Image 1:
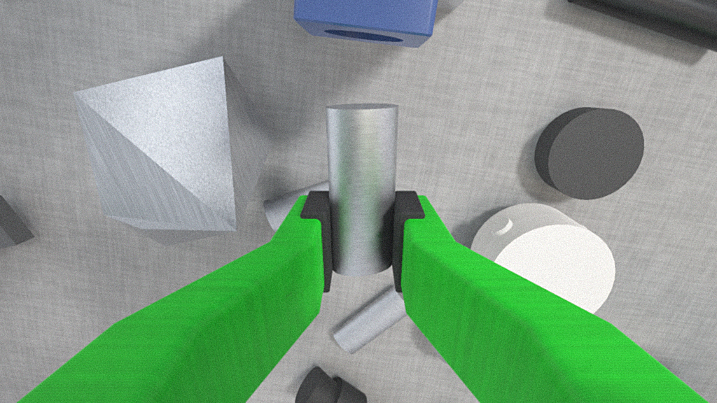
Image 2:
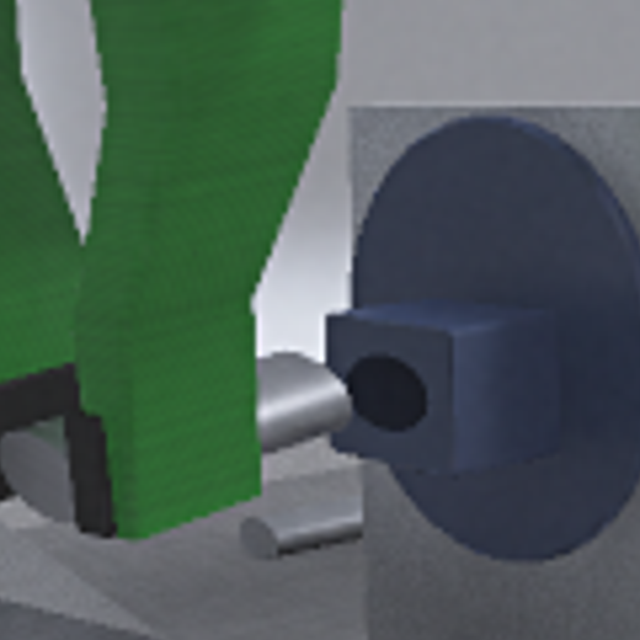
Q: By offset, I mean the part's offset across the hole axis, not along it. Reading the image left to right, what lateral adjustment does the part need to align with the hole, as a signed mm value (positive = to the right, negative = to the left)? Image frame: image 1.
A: -1.4 mm

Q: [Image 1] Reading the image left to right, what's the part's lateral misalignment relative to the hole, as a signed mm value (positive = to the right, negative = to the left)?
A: +1.4 mm

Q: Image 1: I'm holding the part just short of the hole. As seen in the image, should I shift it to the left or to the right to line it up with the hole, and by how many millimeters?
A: To the left, 1.4 mm

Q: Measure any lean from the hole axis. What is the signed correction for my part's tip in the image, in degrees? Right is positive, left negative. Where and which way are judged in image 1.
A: 6.5°

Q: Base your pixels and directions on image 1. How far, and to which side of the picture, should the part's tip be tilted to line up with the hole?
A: 6.5° to the right

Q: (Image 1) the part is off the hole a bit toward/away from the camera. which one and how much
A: toward, 2.5 mm

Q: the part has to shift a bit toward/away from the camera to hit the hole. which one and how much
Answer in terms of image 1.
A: away, 2.5 mm

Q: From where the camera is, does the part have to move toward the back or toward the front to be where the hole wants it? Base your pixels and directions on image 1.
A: back

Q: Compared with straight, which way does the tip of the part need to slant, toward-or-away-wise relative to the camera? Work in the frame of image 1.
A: Away from the camera
